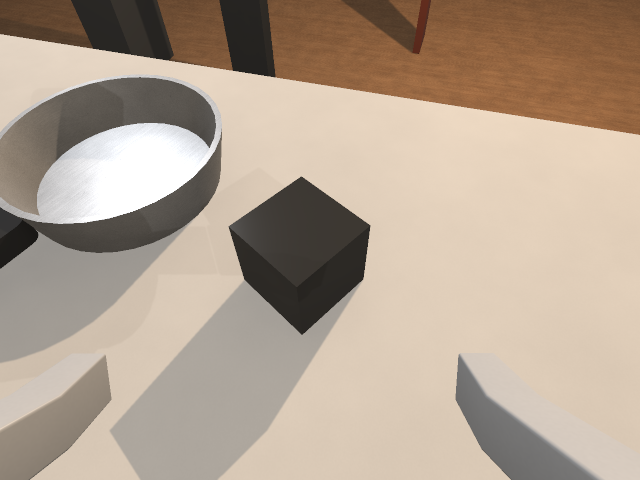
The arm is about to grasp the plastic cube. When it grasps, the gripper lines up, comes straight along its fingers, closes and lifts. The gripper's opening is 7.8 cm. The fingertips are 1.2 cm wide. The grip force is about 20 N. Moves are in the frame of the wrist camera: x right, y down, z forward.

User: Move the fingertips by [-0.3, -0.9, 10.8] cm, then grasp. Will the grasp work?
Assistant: No

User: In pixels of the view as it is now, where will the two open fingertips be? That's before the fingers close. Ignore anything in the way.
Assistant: [217, 284] and [377, 283]

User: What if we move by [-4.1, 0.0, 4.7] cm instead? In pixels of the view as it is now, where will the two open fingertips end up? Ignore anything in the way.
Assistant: [58, 331] and [287, 330]

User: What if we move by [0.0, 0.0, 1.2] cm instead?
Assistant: [133, 361] and [440, 361]

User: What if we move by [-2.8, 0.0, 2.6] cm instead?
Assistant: [56, 347] and [327, 347]
